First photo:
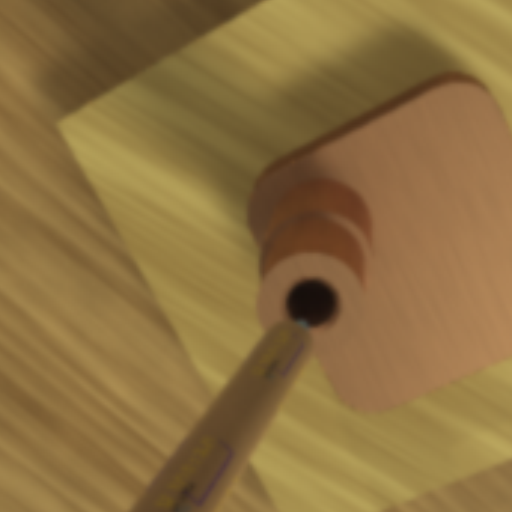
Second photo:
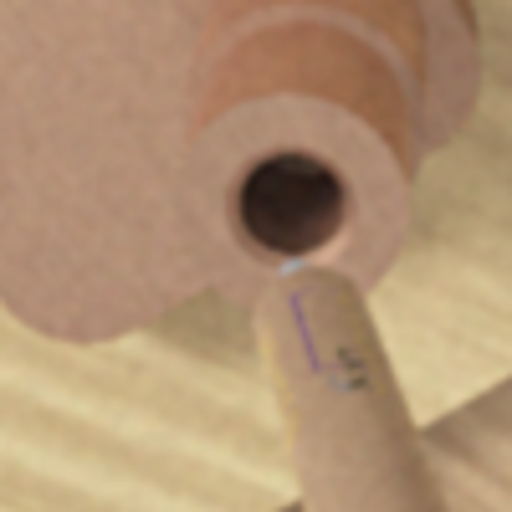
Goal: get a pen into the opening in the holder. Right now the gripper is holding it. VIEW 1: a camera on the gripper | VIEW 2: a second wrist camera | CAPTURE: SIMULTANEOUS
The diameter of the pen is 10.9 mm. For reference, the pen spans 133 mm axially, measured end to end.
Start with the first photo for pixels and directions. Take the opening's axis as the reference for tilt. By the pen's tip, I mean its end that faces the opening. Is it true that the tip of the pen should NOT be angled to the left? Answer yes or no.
no
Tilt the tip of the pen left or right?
Left
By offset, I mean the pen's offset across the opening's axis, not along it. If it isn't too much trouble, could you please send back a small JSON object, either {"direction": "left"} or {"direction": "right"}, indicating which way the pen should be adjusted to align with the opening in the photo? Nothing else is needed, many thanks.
{"direction": "right"}
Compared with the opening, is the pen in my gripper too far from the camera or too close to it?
It's too close to the camera.
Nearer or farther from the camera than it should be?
nearer
